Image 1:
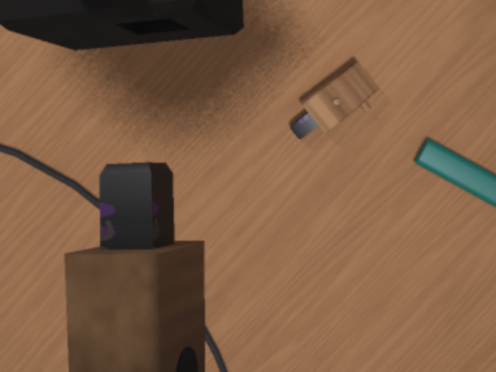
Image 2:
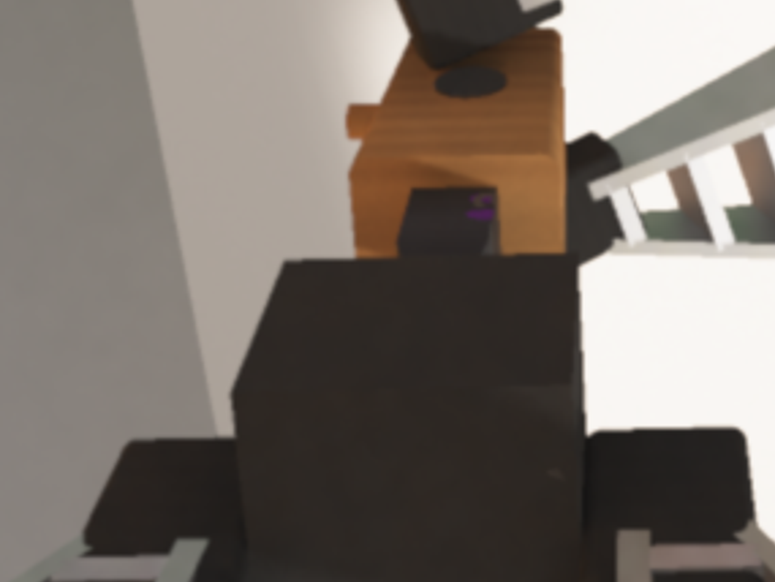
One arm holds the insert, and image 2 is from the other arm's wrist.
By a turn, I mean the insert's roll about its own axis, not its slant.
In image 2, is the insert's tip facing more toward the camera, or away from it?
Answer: toward
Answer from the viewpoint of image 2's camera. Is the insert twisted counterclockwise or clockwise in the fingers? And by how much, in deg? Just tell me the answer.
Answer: 17.1° clockwise
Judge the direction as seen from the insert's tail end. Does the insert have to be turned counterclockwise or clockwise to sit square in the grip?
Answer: clockwise
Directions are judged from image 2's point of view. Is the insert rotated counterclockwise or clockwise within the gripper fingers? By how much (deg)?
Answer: 17.1° clockwise
